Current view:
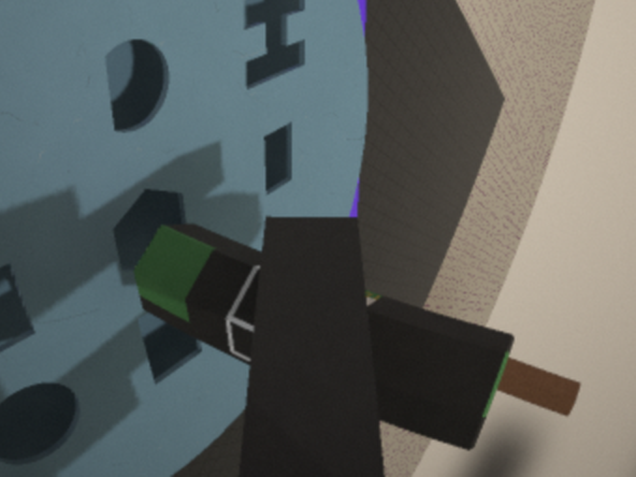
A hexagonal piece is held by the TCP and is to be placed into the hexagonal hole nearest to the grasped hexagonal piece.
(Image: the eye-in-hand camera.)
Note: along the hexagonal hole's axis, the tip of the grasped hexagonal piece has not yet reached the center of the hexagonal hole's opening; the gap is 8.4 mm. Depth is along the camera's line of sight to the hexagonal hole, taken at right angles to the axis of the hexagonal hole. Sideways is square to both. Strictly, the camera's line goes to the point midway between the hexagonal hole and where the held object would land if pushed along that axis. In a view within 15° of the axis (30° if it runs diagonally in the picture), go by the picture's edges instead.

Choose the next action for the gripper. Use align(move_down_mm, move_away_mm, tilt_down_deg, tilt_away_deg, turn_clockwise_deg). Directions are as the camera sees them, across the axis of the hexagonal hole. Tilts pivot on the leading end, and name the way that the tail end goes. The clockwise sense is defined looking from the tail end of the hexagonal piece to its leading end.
align(-4.5, -0.4, 7, -6, 2)
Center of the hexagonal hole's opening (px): [152, 231]
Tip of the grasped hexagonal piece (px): [166, 264]
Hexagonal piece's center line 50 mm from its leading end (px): [385, 358]
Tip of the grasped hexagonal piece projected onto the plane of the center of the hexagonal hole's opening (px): [142, 248]
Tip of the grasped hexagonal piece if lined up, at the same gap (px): [176, 247]
